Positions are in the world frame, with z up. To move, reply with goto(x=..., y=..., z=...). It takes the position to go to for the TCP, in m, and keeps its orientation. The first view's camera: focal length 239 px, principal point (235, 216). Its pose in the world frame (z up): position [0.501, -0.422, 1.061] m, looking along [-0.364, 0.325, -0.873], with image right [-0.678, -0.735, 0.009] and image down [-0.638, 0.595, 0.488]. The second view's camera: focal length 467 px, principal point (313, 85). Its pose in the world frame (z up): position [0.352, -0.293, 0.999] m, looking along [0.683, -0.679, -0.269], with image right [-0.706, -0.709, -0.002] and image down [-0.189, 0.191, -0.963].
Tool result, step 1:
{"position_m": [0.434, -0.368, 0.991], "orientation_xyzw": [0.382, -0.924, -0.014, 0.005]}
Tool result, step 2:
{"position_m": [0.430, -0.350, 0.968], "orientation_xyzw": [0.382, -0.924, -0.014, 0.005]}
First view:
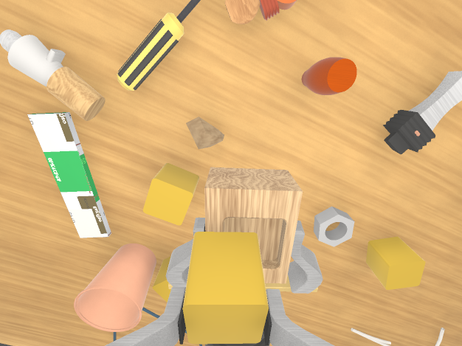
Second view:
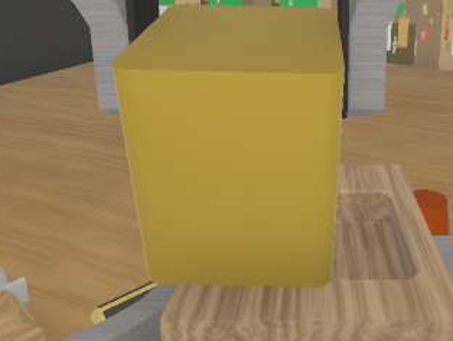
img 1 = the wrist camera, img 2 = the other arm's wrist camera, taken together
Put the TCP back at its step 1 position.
goto(x=0.434, y=-0.368, z=0.991)

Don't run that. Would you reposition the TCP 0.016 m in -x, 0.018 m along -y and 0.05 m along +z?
goto(x=0.414, y=-0.368, z=1.018)

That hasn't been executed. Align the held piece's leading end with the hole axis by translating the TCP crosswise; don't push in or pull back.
goto(x=0.420, y=-0.366, z=0.968)

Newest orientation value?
[0.382, -0.924, -0.014, 0.005]
